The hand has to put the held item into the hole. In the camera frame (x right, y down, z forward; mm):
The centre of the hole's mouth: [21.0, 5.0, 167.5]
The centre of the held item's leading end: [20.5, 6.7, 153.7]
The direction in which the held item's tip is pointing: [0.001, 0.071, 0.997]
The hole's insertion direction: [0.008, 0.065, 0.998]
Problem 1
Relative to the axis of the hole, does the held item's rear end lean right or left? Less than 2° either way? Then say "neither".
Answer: neither

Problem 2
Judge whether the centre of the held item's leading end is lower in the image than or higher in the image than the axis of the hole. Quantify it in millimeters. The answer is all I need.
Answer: 2.6 mm lower

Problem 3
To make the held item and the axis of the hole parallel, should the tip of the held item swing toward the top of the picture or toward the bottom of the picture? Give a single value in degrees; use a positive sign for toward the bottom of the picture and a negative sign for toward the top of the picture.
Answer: 0
